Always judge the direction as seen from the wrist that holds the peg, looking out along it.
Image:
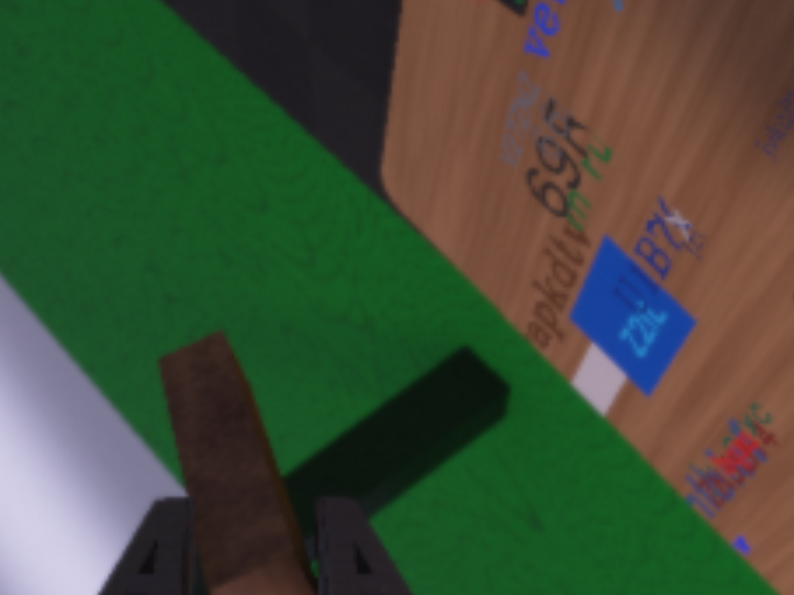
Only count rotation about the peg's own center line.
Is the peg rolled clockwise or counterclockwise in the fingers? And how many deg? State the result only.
counterclockwise, 23 degrees

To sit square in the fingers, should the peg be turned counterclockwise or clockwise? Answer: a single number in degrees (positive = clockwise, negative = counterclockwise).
23
